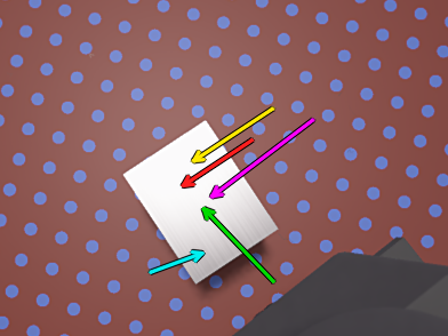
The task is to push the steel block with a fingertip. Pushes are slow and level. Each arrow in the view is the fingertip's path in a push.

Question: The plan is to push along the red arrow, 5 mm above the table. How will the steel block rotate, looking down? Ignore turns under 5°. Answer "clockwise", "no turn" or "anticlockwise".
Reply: anticlockwise

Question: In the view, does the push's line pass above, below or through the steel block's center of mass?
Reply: Above it

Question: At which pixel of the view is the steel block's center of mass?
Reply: [200, 205]

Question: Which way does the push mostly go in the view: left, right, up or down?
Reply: left

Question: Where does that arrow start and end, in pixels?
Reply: From [252, 140] to [183, 185]
